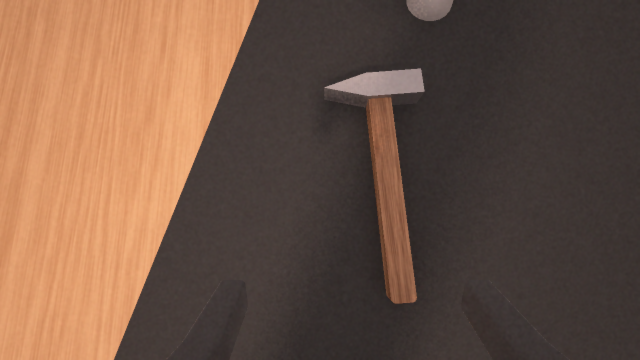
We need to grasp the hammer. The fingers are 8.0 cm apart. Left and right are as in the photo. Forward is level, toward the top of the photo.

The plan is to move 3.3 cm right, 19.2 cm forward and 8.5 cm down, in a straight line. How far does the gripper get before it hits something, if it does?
All the way
